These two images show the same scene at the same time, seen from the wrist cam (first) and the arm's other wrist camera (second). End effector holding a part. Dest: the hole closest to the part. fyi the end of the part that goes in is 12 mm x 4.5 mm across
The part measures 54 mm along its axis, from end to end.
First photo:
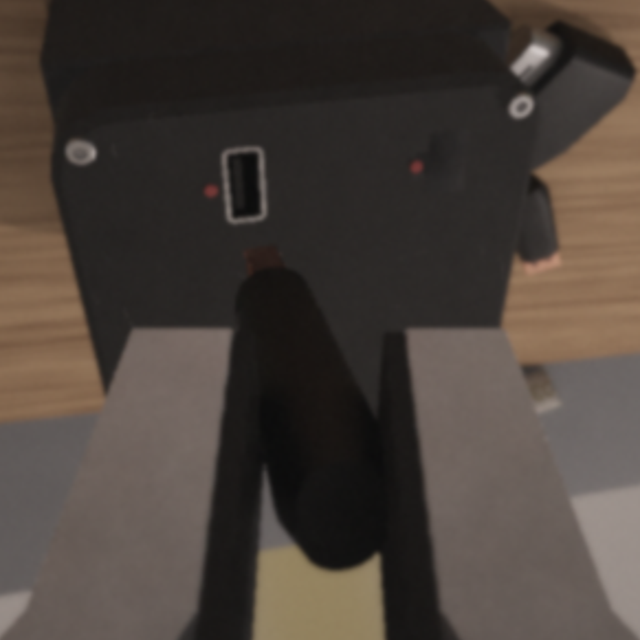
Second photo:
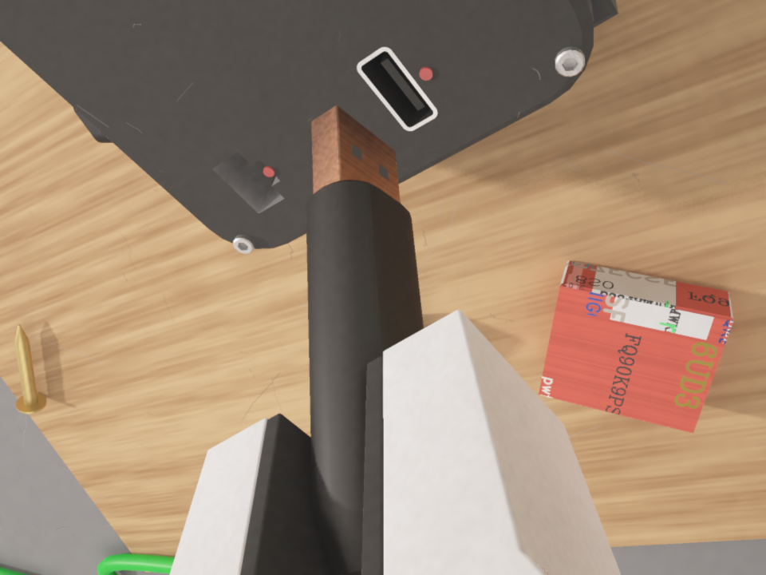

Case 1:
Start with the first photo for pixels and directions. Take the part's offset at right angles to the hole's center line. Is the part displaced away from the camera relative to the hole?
Yes
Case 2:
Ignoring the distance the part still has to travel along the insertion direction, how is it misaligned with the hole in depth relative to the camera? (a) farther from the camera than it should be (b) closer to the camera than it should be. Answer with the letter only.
a
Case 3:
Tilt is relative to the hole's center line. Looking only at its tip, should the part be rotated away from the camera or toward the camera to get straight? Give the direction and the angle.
Toward the camera, 20°
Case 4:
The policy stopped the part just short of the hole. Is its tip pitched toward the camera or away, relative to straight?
Its tip is pitched away from the camera.
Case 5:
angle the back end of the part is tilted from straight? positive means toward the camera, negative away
+20°
